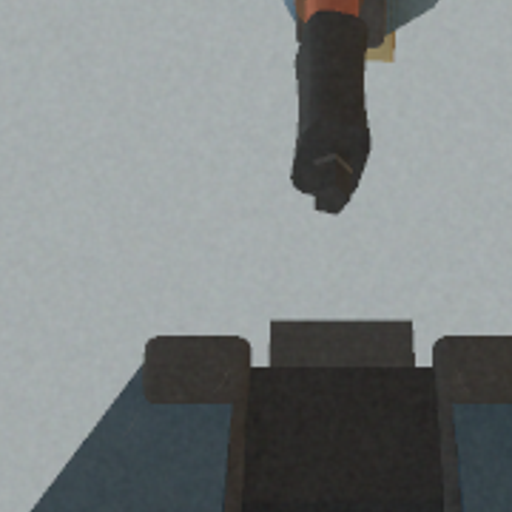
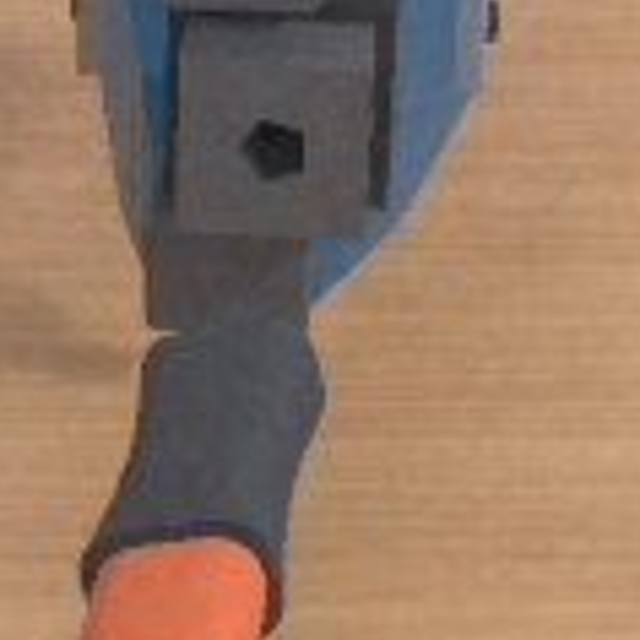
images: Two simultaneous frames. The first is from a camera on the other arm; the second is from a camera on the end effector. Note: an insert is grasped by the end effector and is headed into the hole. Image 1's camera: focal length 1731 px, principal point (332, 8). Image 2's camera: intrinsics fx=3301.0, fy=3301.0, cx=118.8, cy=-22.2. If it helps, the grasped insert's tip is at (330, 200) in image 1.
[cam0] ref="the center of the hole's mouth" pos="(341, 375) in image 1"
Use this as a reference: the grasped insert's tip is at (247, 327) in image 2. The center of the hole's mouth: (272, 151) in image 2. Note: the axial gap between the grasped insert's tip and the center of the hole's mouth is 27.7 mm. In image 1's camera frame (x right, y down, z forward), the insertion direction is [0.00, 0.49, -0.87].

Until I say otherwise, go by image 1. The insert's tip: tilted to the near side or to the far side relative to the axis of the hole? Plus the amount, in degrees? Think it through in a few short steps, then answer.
Tip at (330, 200)
30 mm back along its center line: (331, 45)
If it were straight, that would be at (331, 57)
The difference has a component of 12.2 px to the near side
At about 7.08 px/mm, that's 12.2 / 7.08 = 1.7 mm
Its rear end leans asin(1.7 / 30) = 3° that way, so its tip points to the far side
Answer: far side, 3°

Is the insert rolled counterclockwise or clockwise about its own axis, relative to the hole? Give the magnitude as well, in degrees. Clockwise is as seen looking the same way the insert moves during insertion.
counterclockwise, 15°

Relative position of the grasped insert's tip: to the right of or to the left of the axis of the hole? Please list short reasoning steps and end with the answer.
Tip at (330, 200), hole at (341, 375)
Gap along the axis ≈ 27.7 mm
Pushed straight in, it lands at (330, 375)
Its miss has a component of 10.9 px left
Scale that way ≈ 10.77 px/mm
Offset = 10.9 / 10.77 = 1.0 mm
Answer: left
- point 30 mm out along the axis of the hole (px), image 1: (340, 188)
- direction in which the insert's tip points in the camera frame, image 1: [0.00, 0.54, -0.84]
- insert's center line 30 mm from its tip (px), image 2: (179, 594)
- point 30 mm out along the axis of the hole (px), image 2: (245, 360)
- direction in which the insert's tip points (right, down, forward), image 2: [0.15, -0.37, 0.92]
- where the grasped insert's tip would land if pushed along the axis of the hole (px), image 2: (272, 138)
